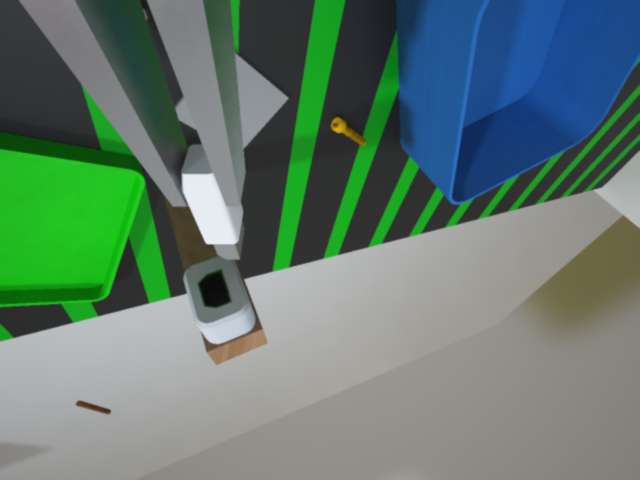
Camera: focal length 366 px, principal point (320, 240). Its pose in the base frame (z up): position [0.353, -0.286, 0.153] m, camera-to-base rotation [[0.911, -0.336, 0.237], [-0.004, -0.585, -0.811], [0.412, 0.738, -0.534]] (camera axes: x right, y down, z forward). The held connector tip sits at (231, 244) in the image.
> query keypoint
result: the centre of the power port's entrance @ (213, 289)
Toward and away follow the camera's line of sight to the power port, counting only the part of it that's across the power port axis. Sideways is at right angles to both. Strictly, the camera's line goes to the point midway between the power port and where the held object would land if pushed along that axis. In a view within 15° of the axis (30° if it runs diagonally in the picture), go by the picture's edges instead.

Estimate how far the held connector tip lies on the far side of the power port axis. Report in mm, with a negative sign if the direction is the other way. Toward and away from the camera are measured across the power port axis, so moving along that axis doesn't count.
+10.0

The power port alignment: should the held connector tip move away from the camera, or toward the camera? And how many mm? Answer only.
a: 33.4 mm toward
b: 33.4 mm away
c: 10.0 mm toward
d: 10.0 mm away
c

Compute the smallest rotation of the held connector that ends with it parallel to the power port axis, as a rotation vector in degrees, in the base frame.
[0, 0, 0]

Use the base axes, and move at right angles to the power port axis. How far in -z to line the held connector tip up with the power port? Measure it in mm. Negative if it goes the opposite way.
-10.6

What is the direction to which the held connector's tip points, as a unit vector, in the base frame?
[0.00, -1.00, 0.00]

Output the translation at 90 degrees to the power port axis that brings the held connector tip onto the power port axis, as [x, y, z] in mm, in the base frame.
[-12.9, 0.0, 10.6]

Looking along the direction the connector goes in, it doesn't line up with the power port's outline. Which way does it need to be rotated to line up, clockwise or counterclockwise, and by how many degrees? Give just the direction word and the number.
counterclockwise 24

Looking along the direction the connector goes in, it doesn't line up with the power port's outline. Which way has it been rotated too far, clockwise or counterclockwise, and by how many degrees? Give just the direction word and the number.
clockwise 24

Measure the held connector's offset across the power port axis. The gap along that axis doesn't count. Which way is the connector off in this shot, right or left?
It's off to the right.

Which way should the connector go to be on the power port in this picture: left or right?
left
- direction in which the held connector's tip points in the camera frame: [0.00, 0.58, 0.81]
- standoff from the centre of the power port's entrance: 11.7 mm
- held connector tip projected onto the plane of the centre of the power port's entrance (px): (236, 259)
